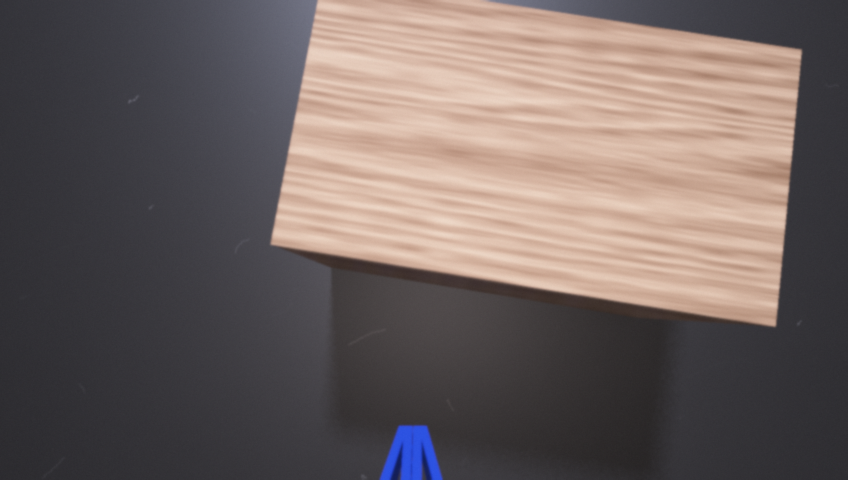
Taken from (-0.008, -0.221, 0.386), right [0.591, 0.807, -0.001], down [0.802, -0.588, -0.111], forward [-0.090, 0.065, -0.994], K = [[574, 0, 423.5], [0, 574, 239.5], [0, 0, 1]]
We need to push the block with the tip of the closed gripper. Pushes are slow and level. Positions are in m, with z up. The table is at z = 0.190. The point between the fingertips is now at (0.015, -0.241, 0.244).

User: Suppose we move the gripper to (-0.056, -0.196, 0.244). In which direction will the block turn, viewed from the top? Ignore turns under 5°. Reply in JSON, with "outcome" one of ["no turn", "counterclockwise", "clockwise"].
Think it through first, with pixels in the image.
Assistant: The push goes from (412, 435) to (390, 95).
In the image, it goes mostly up.
The center of mass is at (513, 183). Projected to the push's height, it's at (522, 170).
The push's line passes left of the center of mass.
Pushing up, left of the center of mass, turns it clockwise.
Answer: {"outcome": "clockwise"}

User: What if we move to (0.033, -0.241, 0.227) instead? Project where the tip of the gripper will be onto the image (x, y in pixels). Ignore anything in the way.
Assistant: (453, 477)

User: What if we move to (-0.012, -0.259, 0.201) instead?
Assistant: (319, 365)
